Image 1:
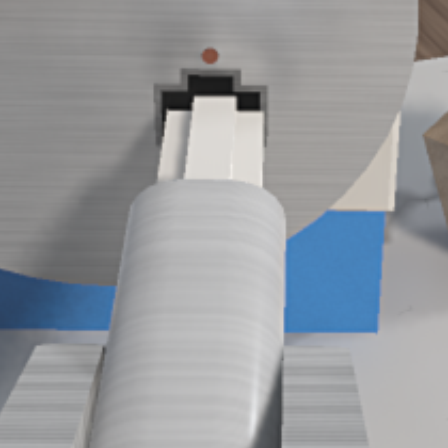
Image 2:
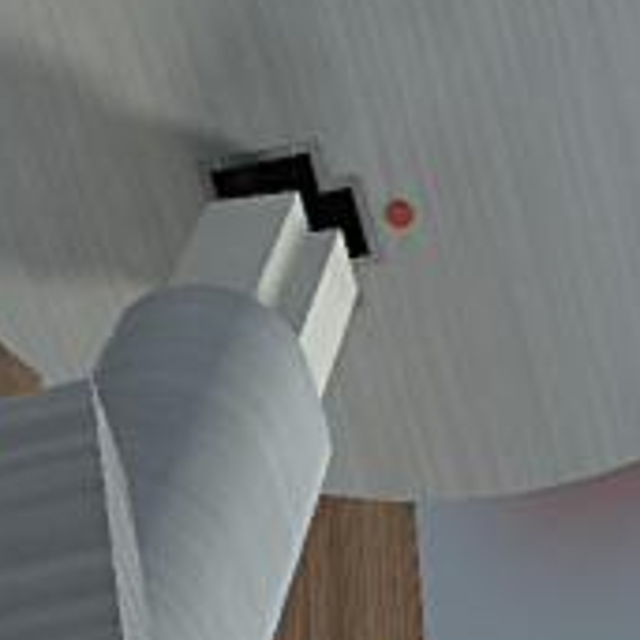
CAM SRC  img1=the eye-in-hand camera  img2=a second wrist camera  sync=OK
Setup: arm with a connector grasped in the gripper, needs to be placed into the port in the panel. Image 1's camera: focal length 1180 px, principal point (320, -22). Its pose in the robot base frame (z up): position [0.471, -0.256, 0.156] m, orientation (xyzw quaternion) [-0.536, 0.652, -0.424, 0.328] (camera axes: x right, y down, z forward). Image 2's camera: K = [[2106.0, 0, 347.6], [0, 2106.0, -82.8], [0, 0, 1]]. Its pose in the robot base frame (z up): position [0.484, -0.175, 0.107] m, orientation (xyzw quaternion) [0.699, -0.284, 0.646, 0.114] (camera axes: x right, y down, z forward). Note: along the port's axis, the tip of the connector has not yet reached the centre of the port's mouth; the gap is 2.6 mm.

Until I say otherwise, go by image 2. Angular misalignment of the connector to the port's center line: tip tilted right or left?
Right

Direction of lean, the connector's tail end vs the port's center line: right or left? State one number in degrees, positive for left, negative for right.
8.0
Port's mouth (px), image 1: (211, 115)

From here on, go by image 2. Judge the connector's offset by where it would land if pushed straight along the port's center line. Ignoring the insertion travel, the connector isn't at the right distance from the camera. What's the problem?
It's too far from the camera.

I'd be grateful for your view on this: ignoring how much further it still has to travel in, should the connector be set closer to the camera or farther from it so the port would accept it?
closer
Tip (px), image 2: (275, 266)
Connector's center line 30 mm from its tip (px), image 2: (156, 554)

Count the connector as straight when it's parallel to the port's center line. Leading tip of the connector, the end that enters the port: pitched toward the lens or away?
Toward the lens
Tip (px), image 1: (216, 130)
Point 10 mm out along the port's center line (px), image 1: (205, 161)

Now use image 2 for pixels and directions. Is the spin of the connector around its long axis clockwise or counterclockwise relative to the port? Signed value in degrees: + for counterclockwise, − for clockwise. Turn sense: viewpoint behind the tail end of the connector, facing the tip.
0.0

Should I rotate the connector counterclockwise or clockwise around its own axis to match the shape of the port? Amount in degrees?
0.0°
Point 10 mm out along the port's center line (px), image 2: (269, 313)
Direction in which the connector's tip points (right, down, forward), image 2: [0.20, -0.40, 0.89]
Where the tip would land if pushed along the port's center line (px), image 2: (278, 246)
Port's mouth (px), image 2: (281, 235)
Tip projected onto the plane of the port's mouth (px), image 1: (217, 119)
